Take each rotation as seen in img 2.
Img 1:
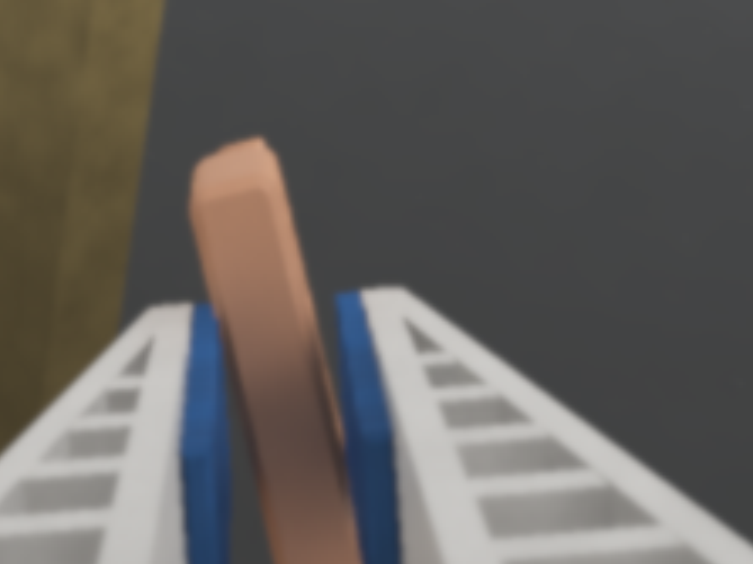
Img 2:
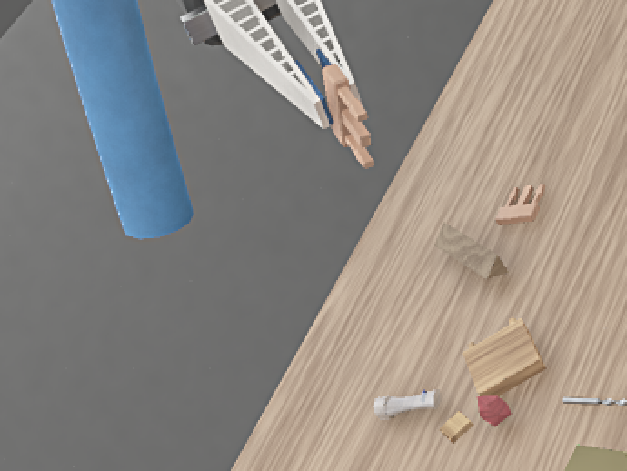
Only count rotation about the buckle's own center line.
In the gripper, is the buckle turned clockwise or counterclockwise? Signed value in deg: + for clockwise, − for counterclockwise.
10
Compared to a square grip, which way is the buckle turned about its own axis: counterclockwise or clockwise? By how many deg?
10° clockwise
